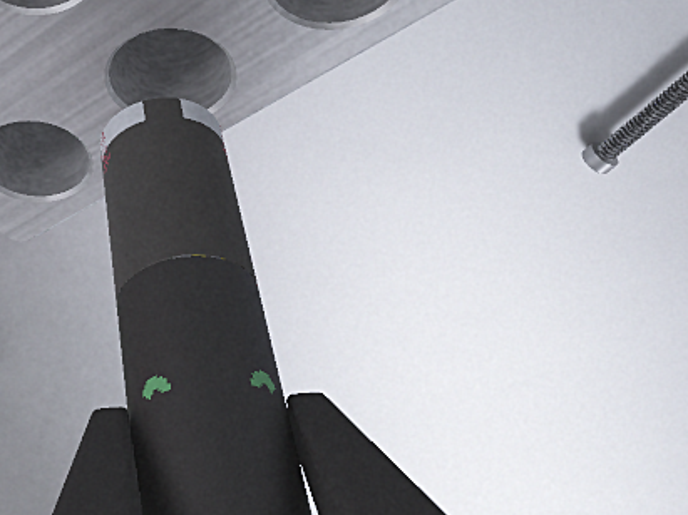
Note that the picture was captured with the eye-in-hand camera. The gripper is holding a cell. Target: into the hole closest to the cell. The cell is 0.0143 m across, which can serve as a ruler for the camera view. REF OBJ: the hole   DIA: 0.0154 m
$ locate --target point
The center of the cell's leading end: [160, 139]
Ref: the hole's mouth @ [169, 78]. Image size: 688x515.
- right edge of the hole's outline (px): [232, 77]
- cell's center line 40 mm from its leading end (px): [215, 463]
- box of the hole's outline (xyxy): [109, 31, 232, 121]
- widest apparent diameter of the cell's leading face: 122 px
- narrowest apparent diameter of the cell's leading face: 85 px
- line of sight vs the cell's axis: 46°
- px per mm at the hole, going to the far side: 5.8
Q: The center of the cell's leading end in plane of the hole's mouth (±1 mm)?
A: no
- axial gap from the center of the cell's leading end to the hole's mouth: 10.8 mm
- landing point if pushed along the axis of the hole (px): [160, 77]
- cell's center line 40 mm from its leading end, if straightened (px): [161, 466]
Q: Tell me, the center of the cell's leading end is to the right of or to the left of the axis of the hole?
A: left
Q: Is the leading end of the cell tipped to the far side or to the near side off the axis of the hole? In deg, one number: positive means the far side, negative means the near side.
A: 1
